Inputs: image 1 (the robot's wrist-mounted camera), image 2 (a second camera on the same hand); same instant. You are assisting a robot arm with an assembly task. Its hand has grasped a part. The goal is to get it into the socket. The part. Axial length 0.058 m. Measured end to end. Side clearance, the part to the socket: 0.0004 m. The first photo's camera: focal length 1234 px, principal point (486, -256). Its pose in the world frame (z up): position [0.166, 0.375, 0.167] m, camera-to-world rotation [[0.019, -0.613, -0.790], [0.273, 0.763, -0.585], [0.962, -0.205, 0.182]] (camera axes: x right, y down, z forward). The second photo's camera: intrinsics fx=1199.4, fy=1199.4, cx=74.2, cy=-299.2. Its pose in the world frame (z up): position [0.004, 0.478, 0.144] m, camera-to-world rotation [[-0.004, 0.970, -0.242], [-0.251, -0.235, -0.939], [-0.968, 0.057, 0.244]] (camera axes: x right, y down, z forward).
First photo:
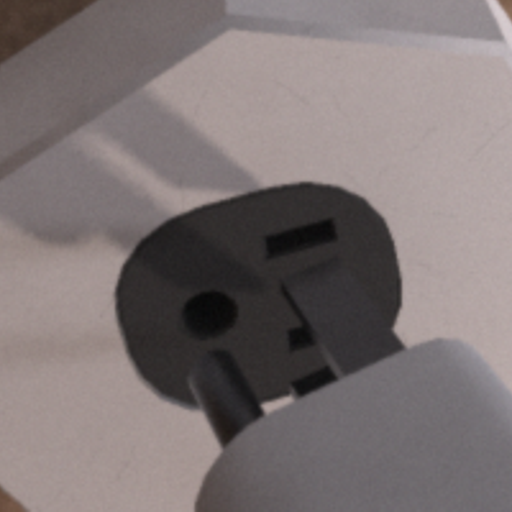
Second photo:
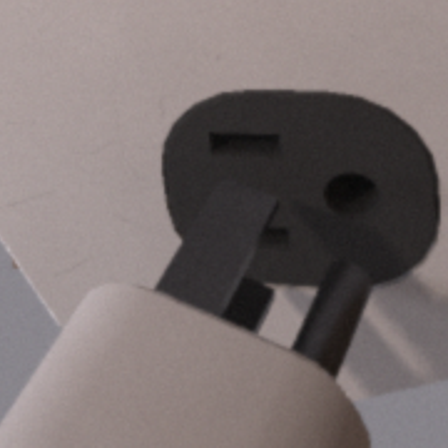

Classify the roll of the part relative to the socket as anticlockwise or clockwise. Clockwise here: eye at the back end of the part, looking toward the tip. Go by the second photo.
Clockwise

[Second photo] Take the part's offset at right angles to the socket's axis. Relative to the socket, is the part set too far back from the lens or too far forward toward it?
Too far back from the lens, 1 mm.

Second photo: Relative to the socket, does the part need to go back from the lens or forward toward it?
Forward toward the lens, 1 mm.

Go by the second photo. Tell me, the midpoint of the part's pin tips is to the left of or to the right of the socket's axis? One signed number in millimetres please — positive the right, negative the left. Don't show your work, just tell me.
0

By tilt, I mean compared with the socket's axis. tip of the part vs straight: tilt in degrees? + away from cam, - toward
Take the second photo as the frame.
-2°

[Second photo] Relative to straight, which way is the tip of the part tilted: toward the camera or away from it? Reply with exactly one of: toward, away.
toward
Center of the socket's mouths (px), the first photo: (262, 299)
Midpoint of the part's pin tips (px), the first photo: (265, 343)
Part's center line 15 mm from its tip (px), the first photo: (327, 445)
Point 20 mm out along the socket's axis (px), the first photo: (277, 453)
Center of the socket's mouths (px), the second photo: (298, 194)
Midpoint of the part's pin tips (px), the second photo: (296, 254)
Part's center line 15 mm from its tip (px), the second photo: (240, 368)
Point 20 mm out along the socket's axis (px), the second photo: (289, 347)
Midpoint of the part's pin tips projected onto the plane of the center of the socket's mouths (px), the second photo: (298, 201)
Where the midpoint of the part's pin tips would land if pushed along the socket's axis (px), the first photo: (260, 291)
